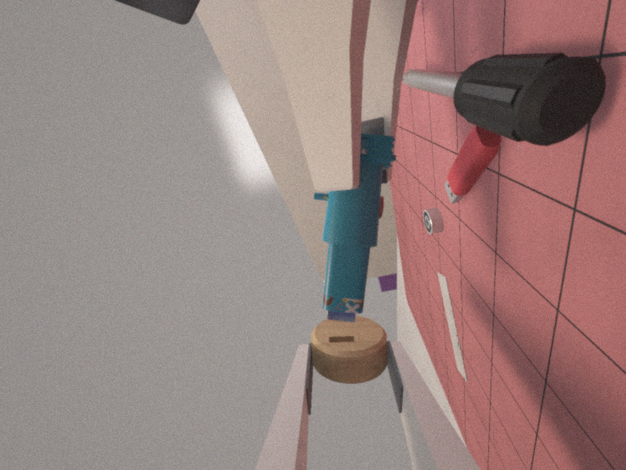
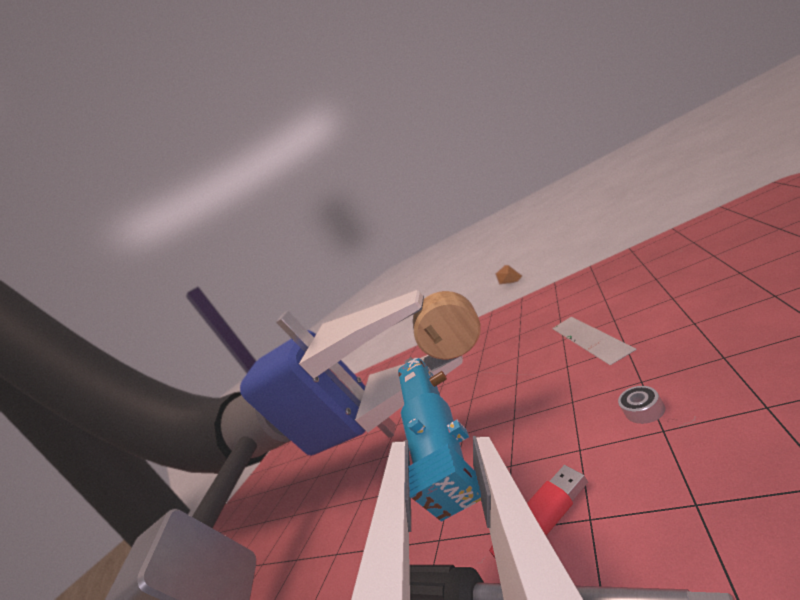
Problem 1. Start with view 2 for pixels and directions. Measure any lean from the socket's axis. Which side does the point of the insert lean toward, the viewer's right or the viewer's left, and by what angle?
The viewer's left, 6°

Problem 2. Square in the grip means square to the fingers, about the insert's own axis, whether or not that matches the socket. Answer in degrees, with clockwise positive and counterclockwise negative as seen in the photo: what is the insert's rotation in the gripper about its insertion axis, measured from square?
-30°

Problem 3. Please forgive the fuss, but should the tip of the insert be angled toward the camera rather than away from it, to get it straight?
No

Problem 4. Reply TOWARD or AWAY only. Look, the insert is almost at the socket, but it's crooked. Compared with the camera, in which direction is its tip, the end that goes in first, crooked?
TOWARD

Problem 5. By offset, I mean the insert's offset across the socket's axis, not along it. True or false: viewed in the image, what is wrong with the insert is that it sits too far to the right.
False

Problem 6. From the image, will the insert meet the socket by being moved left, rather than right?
No

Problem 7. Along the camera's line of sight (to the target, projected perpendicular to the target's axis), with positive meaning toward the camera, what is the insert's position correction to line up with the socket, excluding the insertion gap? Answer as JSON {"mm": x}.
{"mm": 6.9}

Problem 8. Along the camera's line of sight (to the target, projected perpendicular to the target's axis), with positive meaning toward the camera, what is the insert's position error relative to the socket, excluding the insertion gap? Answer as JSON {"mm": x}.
{"mm": -6.9}
